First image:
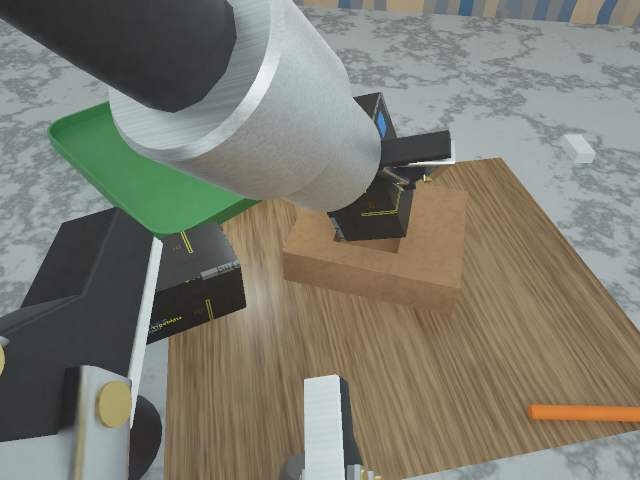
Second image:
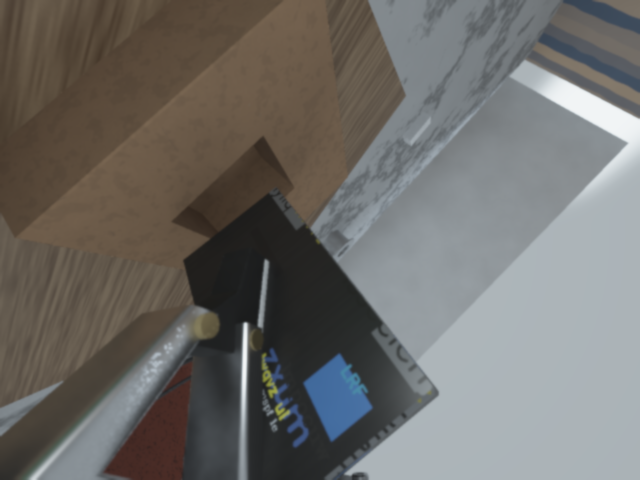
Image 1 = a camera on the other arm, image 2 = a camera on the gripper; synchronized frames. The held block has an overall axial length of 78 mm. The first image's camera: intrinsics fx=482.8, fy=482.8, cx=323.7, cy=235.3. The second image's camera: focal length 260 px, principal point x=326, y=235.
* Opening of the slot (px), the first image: x=370, y=225
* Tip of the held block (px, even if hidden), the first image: x=378, y=215
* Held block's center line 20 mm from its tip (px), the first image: x=369, y=194
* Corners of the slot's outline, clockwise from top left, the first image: x=347, y=200, x=406, y=211, x=397, y=253, x=332, y=241
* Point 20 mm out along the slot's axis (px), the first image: x=373, y=204
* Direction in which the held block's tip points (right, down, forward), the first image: [0.36, 0.65, 0.67]
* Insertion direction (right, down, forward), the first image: [-0.02, 0.72, 0.69]
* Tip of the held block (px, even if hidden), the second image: x=262, y=248
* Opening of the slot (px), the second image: x=245, y=201
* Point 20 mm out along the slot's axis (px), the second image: x=275, y=231
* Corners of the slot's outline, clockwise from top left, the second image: x=170, y=221, x=263, y=135, x=294, y=187, x=232, y=248
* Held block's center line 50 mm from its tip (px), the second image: x=318, y=350
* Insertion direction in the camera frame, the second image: [-0.70, -0.66, 0.27]
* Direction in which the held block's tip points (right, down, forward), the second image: [-0.51, -0.61, 0.61]
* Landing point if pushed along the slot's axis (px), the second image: x=235, y=220
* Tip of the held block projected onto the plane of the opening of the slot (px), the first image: x=376, y=236
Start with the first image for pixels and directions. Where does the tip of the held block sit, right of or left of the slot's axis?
Right
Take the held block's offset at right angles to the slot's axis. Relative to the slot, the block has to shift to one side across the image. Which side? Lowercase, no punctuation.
left
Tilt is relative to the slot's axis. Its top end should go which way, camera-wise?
Away from the camera.
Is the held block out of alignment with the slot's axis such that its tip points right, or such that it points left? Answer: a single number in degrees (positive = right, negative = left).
22
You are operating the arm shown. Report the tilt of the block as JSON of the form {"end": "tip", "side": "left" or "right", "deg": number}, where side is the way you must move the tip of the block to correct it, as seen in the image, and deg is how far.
{"end": "tip", "side": "left", "deg": 22}
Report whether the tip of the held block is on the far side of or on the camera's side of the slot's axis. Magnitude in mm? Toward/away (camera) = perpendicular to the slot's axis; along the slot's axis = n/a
Camera's side, 9.7 mm
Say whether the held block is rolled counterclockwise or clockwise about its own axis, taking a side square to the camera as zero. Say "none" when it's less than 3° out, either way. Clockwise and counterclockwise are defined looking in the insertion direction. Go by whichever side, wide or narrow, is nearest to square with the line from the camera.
Clockwise
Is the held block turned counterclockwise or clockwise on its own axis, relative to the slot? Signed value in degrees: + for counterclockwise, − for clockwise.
0
